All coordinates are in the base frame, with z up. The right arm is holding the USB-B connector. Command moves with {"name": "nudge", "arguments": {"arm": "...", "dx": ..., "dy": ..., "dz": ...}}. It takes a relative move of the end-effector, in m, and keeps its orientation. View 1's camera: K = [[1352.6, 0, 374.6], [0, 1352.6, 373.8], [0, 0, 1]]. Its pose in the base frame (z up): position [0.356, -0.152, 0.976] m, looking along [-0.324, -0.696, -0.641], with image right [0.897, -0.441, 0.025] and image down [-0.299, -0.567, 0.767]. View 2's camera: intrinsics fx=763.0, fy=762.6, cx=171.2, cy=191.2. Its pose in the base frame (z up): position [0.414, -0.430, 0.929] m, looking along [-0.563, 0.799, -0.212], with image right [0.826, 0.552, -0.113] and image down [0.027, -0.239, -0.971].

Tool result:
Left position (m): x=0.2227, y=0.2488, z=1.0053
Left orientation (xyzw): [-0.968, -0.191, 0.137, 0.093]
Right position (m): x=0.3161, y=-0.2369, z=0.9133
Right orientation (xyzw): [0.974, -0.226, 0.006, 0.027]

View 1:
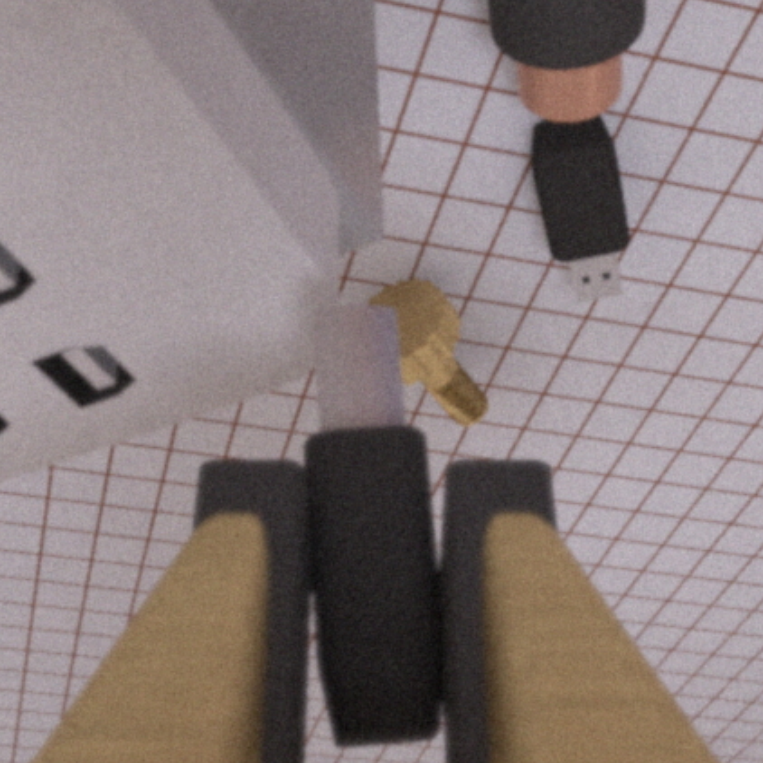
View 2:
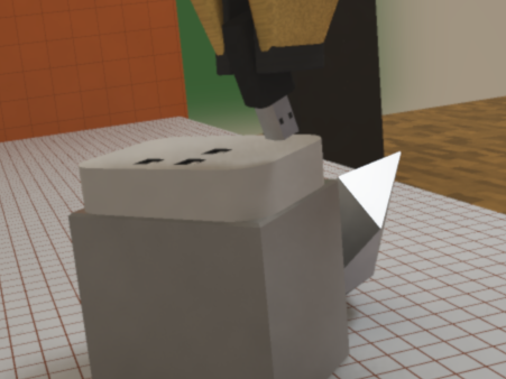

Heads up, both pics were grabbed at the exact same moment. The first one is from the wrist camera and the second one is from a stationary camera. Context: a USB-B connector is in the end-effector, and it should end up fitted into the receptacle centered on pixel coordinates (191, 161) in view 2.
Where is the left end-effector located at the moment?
x=0.2227, y=0.2488, z=1.0053
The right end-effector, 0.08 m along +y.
{"name": "nudge", "arguments": {"arm": "right", "dx": 0.0000, "dy": 0.0800, "dz": 0.0000}}
